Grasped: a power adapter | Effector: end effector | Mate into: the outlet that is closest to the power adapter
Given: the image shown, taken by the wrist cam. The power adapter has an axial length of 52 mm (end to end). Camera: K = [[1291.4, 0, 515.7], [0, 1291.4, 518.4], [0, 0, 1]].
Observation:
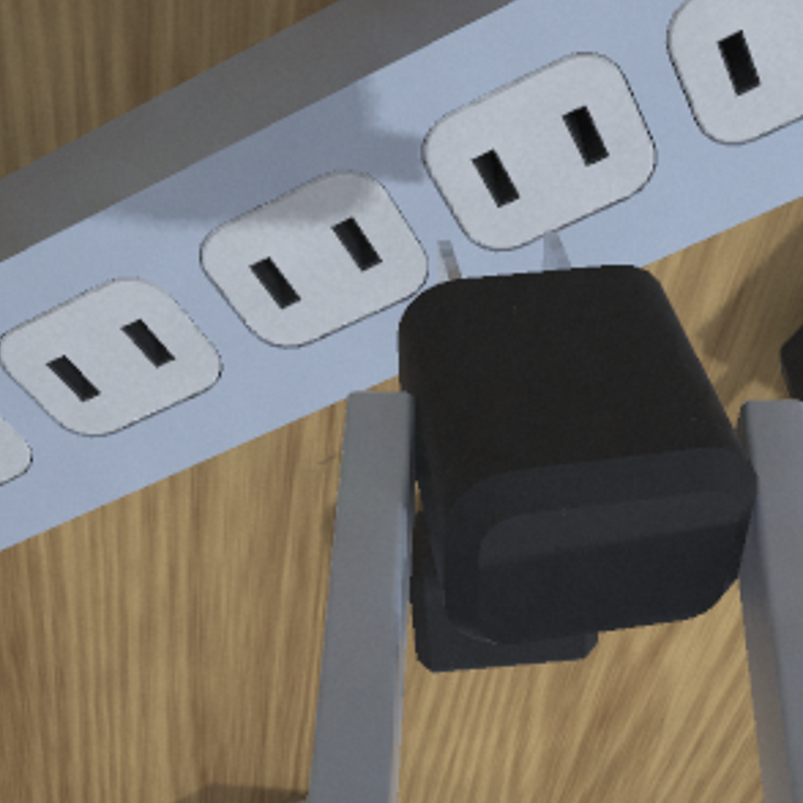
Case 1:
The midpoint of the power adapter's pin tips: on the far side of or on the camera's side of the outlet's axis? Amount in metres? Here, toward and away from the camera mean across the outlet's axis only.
far side, 0.0008 m
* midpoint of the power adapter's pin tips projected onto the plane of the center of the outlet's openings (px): (483, 175)
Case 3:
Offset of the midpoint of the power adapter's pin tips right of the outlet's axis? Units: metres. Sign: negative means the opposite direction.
-0.0076
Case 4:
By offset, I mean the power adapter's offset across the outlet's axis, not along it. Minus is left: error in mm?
-7.6 mm
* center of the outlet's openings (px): (540, 157)
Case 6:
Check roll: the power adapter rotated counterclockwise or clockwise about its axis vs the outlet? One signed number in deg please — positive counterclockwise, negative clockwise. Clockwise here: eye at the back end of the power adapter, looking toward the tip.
-27
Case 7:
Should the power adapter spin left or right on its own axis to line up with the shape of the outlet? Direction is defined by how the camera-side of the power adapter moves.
left
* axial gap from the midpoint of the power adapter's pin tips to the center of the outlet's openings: 0.0186 m
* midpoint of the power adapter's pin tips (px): (496, 257)
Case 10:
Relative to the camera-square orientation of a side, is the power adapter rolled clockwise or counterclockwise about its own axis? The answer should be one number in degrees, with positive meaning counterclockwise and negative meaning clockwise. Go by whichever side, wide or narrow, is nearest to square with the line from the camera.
-18
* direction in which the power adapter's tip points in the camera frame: [-0.20, -0.69, 0.70]
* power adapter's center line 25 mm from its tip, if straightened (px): (517, 391)
